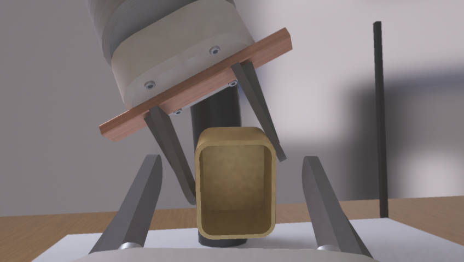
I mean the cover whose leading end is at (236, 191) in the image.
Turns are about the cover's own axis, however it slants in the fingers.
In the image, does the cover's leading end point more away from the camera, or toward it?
Toward
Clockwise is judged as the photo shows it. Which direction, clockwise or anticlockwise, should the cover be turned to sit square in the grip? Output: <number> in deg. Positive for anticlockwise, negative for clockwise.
27
